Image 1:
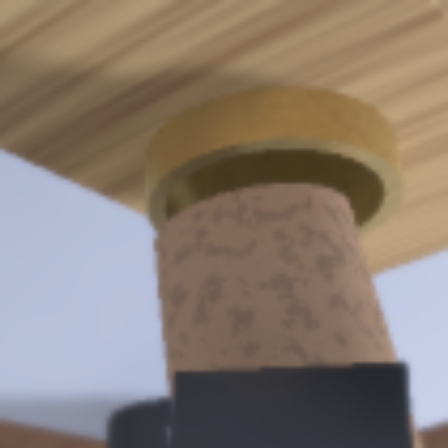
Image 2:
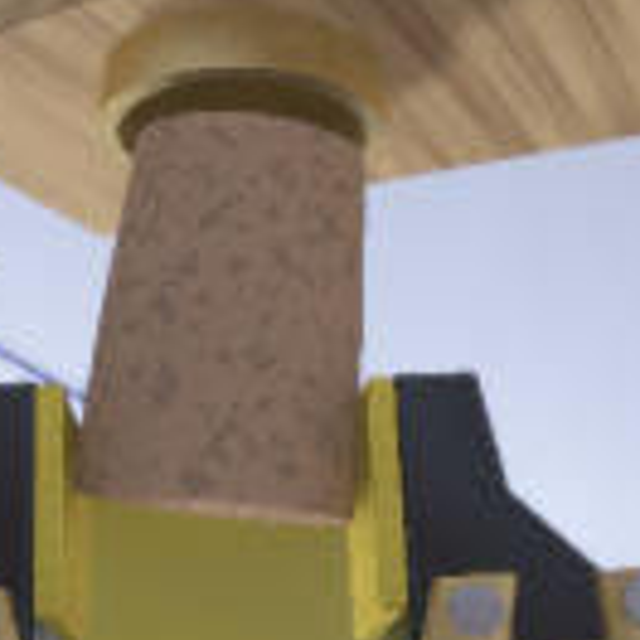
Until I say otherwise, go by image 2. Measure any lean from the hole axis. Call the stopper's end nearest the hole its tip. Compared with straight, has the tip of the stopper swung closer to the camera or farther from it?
closer
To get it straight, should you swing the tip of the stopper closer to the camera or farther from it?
farther
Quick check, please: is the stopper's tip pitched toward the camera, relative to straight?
Yes
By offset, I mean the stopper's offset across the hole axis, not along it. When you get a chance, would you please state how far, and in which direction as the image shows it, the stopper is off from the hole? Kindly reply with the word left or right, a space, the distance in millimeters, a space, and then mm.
right 0.9 mm
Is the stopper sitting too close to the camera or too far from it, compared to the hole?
Too close
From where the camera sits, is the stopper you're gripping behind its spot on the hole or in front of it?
In front
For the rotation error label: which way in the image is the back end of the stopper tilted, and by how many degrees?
Left, 4.5°
